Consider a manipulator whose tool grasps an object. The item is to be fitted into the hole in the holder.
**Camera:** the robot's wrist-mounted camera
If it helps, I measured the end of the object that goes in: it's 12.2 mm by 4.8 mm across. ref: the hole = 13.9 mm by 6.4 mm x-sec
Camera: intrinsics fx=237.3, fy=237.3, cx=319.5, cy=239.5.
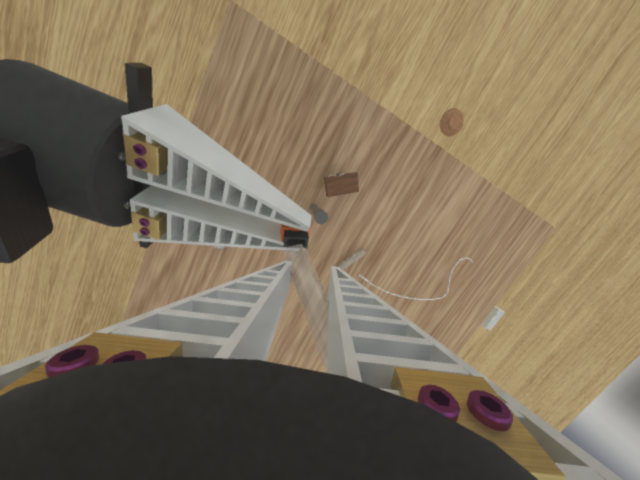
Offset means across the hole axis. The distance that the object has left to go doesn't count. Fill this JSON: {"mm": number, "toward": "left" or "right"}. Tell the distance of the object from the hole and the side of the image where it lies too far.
{"mm": 2, "toward": "left"}

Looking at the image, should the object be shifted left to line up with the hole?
No

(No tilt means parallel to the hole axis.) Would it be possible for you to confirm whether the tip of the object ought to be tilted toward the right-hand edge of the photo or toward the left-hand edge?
It ought to be tilted toward the right-hand edge.

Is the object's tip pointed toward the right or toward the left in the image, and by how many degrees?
Toward the left, 12°

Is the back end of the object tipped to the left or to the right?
right

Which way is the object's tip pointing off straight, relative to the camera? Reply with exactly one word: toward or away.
toward

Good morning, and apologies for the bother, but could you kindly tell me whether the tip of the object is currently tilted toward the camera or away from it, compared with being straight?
Toward

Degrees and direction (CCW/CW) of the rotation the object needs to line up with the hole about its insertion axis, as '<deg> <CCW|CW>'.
11 CW

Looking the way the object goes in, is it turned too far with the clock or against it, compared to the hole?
Against it

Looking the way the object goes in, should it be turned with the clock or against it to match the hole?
With it

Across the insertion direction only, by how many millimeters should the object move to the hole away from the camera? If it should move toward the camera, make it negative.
+4 mm

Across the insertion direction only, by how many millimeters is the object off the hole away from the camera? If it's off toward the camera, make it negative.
-4 mm

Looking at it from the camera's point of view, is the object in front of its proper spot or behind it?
front
